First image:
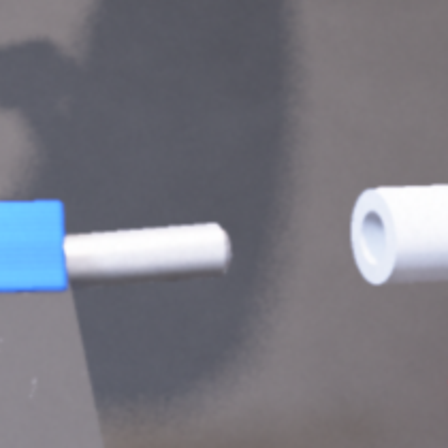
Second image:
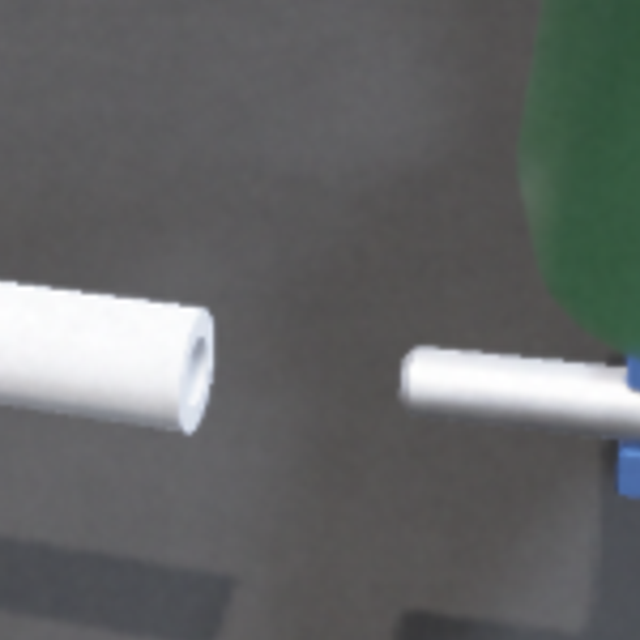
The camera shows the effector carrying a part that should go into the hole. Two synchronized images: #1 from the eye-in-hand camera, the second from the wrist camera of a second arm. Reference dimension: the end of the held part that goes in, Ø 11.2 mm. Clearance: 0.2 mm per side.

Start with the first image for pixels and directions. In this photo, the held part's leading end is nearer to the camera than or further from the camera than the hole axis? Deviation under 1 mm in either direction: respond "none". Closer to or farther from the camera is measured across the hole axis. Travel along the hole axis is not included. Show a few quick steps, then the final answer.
The first image: leading end at [224, 249], hole at [372, 236]
The second image: leading end at [403, 380], hole at [196, 371]
Let g be the gap along the axis, d the offset away from the first image's camera, and s the offset downward in the first image
s ≈ 1.5 mm
In the first image it looks 28.5 mm out along the axis: 0.9 g + 0.43 d = 28.5
In the second image it looks -3.1 mm across the axis (down is positive): 0.99 d + 0.11 s = -3.1
Solving: g = 33.2 mm, d = -3.3 mm
Final answer: Nearer
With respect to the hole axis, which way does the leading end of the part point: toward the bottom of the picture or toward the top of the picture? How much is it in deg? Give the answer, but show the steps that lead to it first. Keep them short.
Leading end at [224, 249]
30 mm back along its center line: [83, 262]
If it were straight, that would be at [82, 255]
The difference has a component of 6.1 px toward the bottom of the picture
At about 4.82 px/mm, that's 6.1 / 4.82 = 1.3 mm
Its tail end leans asin(1.3 / 30) = 2° that way, so its leading end points toward the top of the picture
Final answer: Up, 2°
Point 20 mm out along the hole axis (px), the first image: [281, 240]
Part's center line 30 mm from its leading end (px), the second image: [597, 401]
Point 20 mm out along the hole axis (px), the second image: [317, 388]
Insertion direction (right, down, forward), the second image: [-0.94, -0.12, 0.31]
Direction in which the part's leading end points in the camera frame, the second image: [-0.96, -0.09, 0.26]
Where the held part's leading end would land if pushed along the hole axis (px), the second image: [202, 353]
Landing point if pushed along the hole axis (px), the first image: [380, 243]
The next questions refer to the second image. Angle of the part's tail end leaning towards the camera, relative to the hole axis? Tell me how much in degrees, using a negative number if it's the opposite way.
-3
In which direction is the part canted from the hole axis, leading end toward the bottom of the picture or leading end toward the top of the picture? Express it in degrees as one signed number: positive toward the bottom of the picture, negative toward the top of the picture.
2
